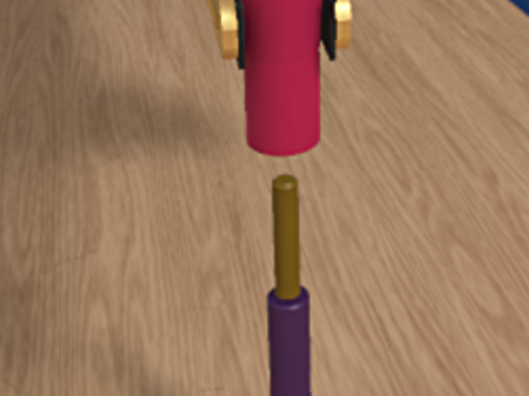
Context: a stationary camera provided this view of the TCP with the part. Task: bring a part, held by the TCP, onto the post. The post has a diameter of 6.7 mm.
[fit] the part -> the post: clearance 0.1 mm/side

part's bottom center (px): (283, 139)
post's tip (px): (284, 178)
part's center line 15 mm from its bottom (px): (282, 73)
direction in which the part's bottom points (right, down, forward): [-0.02, 0.95, 0.33]
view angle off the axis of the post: 60°
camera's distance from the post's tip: 24.6 cm
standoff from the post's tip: 28.6 mm
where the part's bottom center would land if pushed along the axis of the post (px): (286, 256)
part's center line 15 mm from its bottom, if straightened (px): (281, 73)
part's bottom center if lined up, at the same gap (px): (281, 74)
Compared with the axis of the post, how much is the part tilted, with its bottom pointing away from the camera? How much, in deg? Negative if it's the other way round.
0
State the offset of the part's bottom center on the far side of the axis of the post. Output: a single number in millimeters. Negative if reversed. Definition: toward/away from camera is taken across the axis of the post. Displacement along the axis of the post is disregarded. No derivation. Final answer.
-33.0
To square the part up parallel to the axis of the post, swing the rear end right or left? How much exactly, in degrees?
0°
